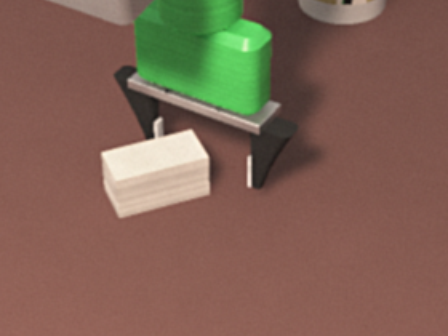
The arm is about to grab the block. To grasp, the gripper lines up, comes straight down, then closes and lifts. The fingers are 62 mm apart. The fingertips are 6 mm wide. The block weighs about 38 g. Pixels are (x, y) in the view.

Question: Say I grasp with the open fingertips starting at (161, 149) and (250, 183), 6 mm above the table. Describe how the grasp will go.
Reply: It slips out as the fingers close.
